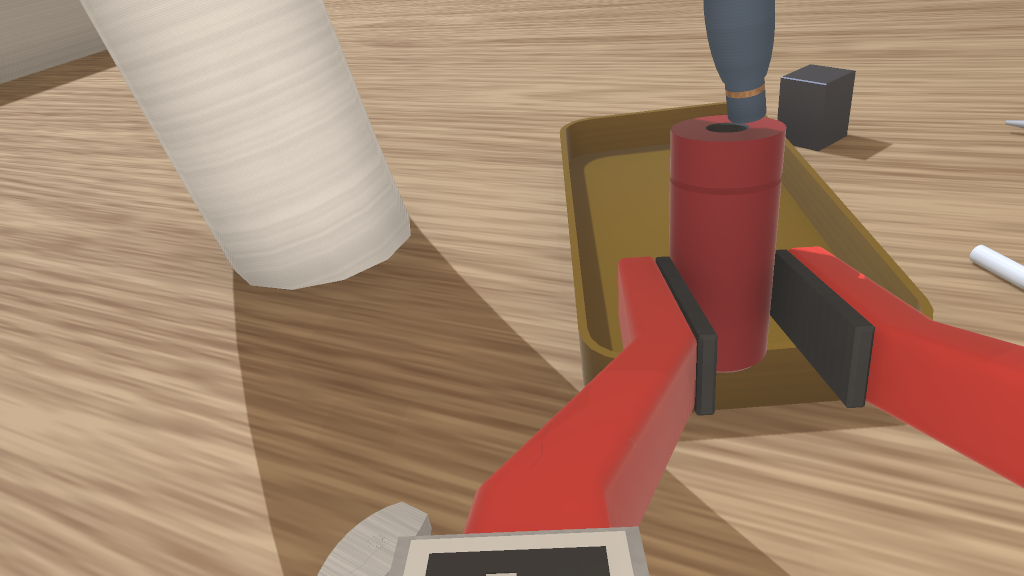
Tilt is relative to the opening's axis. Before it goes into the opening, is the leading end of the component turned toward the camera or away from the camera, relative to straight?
away

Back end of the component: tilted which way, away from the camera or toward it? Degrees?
Toward the camera, 9°

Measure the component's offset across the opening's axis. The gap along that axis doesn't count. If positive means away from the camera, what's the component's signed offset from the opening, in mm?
-2.2 mm

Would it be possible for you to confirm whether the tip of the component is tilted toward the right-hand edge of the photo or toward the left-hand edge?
It is tilted toward the right-hand edge.

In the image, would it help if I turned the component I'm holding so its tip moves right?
No

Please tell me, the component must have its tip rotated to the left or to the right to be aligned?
To the left.

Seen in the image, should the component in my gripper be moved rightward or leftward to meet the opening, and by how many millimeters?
Leftward, 2.7 mm
